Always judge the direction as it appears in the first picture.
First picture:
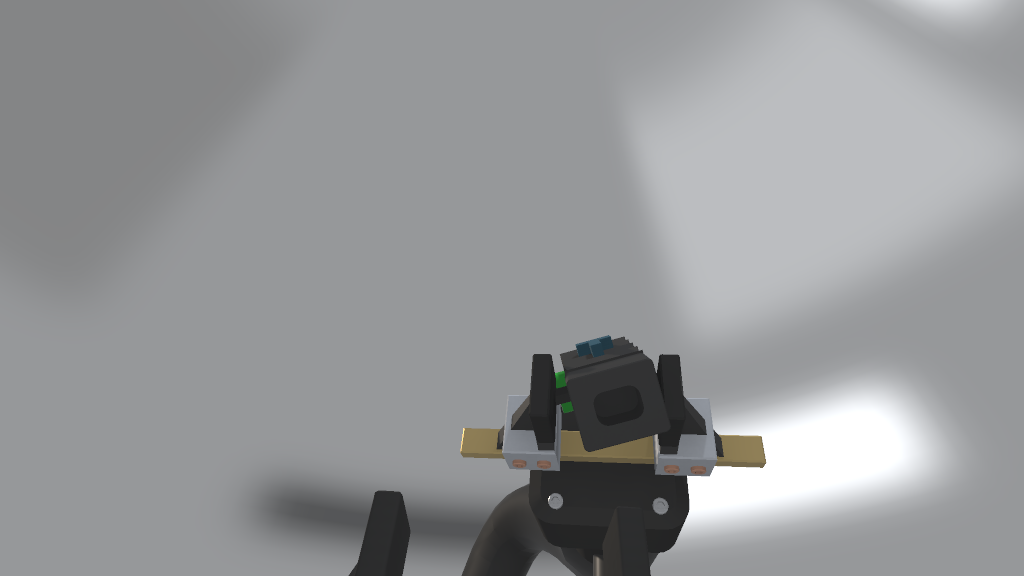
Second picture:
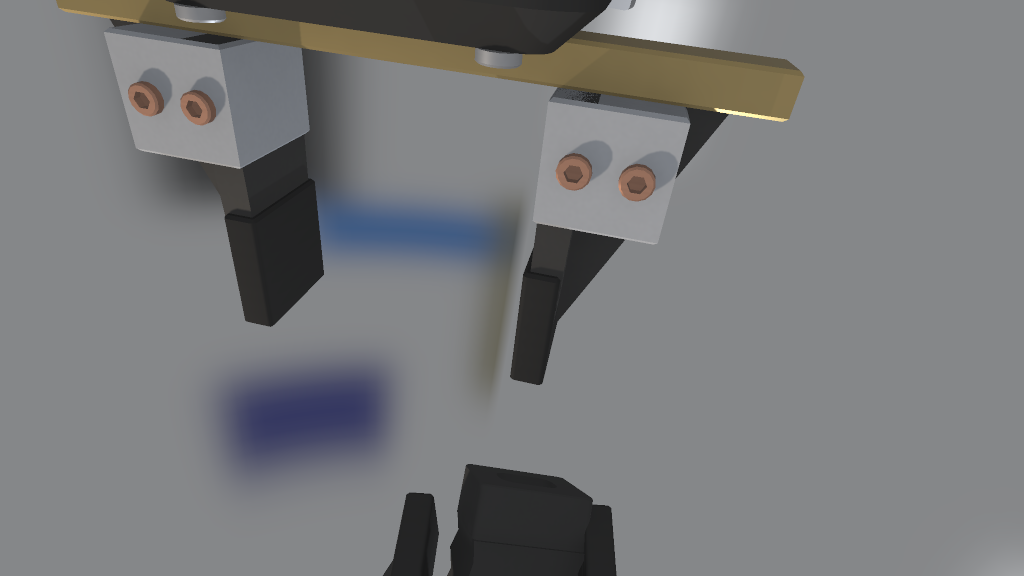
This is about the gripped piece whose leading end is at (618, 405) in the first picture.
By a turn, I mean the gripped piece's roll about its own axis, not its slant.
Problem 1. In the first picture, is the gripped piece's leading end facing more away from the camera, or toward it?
Toward
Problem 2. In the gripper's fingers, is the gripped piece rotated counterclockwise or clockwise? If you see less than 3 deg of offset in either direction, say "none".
Counterclockwise
